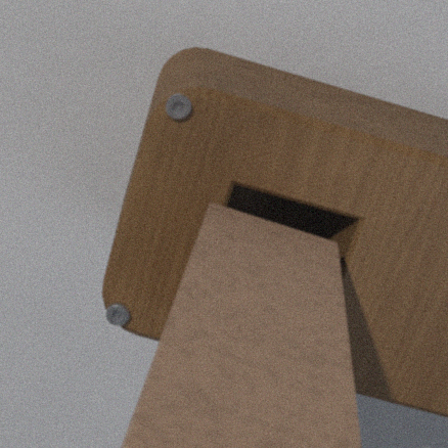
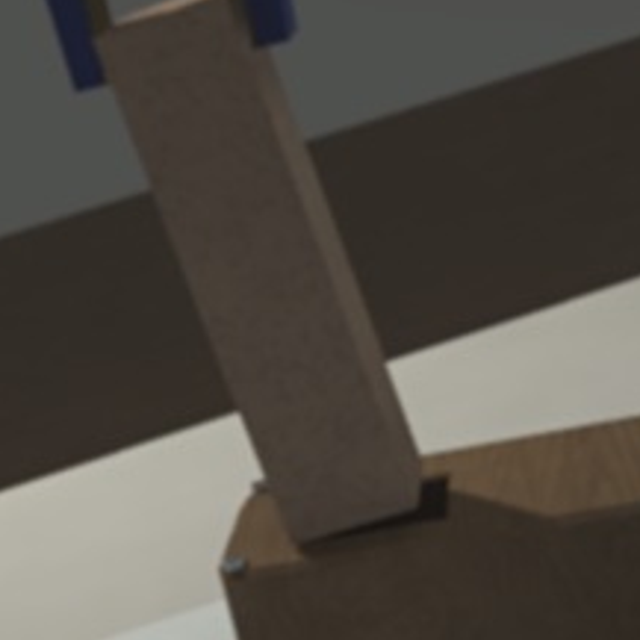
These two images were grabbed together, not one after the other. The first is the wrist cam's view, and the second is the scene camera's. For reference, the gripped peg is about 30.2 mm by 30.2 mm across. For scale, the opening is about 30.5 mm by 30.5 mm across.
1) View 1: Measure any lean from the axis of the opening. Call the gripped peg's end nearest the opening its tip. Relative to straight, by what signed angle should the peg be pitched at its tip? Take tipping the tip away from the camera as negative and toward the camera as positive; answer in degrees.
+3.1°
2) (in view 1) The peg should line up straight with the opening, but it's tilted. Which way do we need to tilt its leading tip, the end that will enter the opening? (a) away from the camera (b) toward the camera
b
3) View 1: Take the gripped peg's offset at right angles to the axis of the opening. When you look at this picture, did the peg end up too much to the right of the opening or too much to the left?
left
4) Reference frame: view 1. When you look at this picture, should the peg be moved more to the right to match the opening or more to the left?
right
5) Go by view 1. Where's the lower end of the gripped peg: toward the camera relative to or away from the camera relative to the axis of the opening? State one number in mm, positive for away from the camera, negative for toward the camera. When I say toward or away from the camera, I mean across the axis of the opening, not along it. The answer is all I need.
2.0
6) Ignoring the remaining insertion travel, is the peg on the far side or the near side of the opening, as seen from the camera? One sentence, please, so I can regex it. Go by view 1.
It is on the far side.
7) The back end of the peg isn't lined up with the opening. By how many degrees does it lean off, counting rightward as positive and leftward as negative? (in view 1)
-6.3°
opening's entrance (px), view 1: (277, 262)
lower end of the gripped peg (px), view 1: (253, 281)
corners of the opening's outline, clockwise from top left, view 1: (234, 185), (360, 221), (317, 335), (196, 303)
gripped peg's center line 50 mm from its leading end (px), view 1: (238, 385)
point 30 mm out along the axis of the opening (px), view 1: (290, 318)
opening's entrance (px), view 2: (381, 506)
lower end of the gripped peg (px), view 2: (358, 503)
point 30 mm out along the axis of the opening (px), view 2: (353, 386)
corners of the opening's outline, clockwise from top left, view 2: (324, 495), (449, 473), (444, 517), (312, 540)
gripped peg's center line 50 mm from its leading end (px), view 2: (283, 307)
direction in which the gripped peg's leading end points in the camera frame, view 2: [0.38, 0.90, 0.23]
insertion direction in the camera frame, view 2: [0.26, 0.93, 0.26]
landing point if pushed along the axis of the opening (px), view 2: (361, 516)
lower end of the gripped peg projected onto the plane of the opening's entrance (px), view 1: (252, 275)
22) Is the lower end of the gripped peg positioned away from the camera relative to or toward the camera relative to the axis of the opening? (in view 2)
toward
